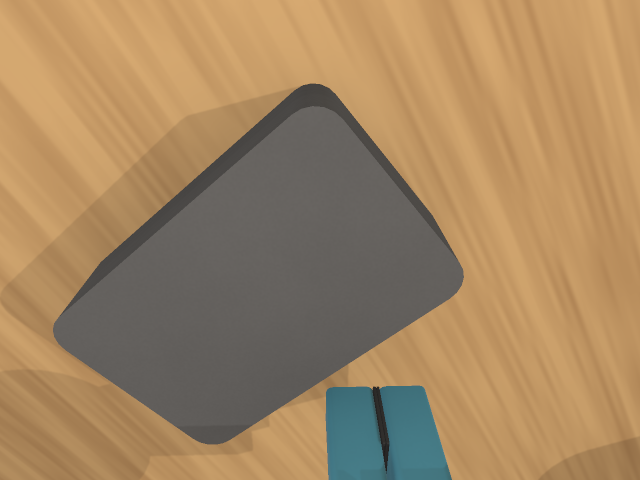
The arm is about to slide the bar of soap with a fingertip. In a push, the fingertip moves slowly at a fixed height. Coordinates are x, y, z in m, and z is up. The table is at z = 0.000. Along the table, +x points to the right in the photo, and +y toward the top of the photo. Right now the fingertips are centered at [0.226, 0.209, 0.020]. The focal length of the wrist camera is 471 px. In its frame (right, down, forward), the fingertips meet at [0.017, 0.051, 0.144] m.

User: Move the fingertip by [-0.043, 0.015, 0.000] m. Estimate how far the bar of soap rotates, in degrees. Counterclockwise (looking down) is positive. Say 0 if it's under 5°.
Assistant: -29

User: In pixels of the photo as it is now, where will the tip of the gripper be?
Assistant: [228, 371]

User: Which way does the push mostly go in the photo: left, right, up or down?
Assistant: left

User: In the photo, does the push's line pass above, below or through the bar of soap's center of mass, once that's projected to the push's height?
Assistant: Below it

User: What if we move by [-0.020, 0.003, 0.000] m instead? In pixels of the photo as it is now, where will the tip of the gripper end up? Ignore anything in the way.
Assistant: [310, 399]
